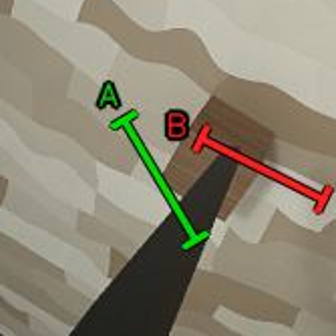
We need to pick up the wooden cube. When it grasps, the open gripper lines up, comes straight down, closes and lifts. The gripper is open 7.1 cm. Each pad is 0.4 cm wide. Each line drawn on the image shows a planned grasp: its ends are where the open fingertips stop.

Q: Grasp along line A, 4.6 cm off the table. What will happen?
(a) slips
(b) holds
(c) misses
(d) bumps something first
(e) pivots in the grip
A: c
